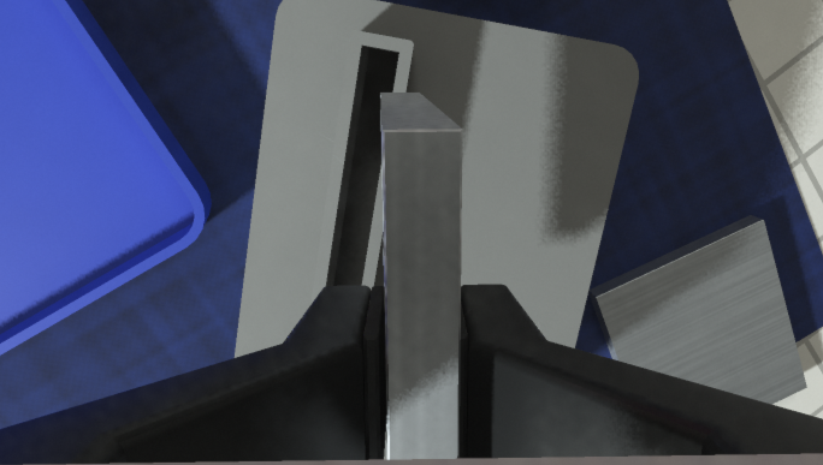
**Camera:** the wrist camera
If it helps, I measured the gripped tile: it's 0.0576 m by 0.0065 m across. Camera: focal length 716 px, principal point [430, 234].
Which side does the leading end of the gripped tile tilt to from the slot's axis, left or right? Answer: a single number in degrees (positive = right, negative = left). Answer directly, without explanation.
-2.6
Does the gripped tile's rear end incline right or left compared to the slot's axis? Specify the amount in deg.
Right, 2.6 degrees
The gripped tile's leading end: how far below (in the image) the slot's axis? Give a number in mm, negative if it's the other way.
7.5
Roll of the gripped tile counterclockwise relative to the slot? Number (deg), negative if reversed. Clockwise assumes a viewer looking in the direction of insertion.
10.1
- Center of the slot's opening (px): [356, 200]
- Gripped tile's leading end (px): [401, 257]
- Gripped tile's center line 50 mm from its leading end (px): [415, 381]
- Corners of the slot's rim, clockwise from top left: [361, 45], [399, 51], [352, 341], [318, 335]
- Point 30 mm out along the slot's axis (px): [342, 237]
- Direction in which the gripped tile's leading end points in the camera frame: [-0.07, -0.24, 0.97]
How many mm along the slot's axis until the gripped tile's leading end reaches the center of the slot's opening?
Hard to tell when looking along the axis: about 8 to 23 mm. A side view would settle it.
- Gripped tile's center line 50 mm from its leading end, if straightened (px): [395, 381]
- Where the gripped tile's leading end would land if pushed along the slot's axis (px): [402, 237]
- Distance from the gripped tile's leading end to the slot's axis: 11.6 mm
